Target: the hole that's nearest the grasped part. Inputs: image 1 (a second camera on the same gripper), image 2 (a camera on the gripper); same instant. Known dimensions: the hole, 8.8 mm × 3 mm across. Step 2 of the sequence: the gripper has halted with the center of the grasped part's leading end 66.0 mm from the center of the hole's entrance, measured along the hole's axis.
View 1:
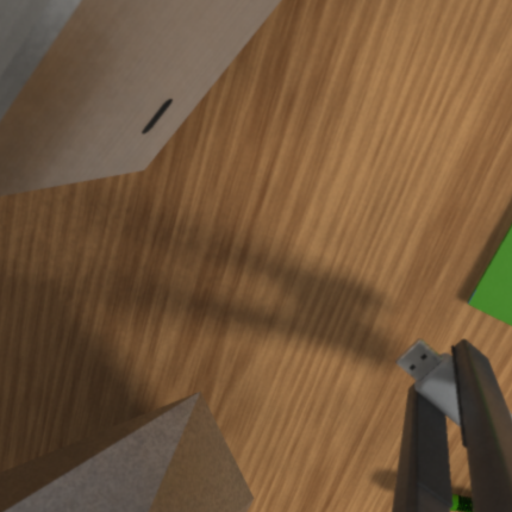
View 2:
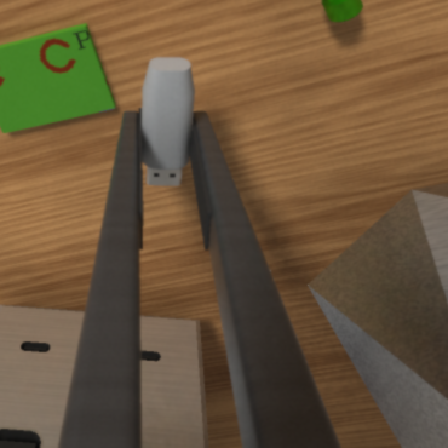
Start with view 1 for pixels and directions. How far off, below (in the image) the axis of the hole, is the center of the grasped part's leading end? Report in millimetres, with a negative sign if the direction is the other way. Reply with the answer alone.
-1
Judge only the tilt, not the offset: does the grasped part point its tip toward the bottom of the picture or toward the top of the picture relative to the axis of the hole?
down
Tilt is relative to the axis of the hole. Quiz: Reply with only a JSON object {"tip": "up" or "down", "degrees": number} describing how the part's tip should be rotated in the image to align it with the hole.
{"tip": "up", "degrees": 3}
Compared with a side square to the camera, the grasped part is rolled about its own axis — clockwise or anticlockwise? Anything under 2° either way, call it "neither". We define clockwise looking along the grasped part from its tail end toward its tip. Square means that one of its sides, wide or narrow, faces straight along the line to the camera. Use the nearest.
anticlockwise
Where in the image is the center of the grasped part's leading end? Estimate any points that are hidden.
(407, 350)
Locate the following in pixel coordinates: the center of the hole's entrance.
(157, 116)
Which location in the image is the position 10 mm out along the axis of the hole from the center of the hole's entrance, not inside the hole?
(200, 157)
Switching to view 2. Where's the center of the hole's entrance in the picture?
(146, 355)
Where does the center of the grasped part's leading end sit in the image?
(163, 182)
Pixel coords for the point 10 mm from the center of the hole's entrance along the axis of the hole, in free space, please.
(148, 334)
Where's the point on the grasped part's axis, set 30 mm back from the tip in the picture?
(169, 70)
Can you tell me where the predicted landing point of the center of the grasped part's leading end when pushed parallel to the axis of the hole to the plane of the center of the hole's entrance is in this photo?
(143, 352)
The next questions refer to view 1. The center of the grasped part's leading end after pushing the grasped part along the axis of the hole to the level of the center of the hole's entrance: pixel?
(162, 113)
